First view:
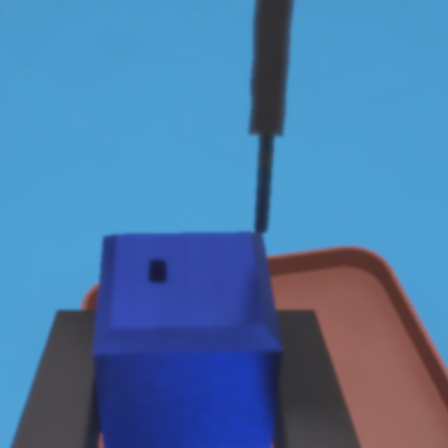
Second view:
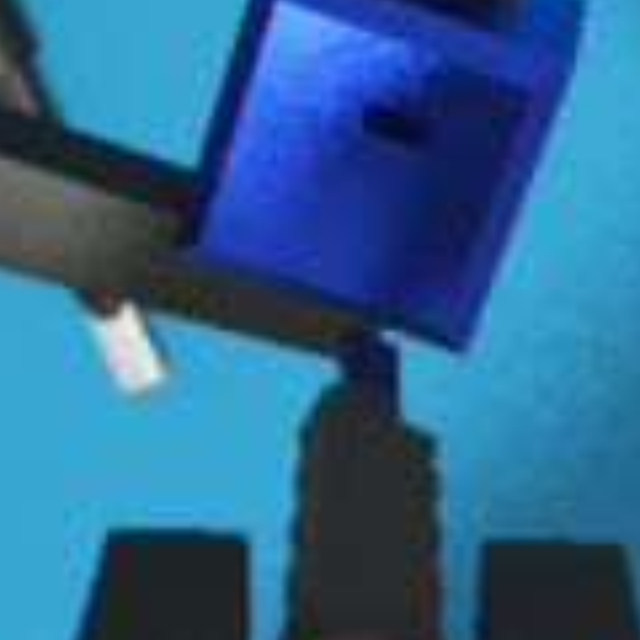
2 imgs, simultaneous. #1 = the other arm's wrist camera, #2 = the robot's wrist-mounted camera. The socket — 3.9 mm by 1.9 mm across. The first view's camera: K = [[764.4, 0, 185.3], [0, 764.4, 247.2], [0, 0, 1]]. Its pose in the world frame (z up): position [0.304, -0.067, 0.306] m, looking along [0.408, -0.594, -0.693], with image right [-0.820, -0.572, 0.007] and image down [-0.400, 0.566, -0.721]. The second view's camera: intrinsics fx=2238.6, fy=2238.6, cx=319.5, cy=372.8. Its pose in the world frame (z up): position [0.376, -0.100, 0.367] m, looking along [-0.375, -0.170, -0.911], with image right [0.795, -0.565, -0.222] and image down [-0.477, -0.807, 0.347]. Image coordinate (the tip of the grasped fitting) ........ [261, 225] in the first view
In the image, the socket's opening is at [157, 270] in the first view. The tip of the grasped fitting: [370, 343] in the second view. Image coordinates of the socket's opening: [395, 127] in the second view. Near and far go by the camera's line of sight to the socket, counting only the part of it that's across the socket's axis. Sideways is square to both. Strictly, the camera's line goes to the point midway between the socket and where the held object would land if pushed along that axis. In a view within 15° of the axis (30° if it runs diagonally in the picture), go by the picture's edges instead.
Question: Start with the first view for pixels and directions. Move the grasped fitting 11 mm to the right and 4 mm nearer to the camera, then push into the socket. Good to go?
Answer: Not yet. That move goes the wrong way. Swing the grasped fitting's rear end 7.2 degrees nearer to the camera, pivoting on its leading end. Turn it 10.7 degrees anticlockwise, as seen from its rear end. Shift the grasped fitting 11 mm to the left and 4 mm nearer to the camera. Then push it straight in.
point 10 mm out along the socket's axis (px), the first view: [155, 194]
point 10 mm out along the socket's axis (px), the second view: [372, 180]
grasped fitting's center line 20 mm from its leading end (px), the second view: [365, 508]
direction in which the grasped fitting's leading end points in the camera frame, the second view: [0.03, -0.41, 0.91]
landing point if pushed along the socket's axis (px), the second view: [379, 320]
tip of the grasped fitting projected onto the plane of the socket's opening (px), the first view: [259, 252]

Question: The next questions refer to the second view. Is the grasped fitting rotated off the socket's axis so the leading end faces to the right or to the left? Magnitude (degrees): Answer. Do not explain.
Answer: 7.2 degrees left
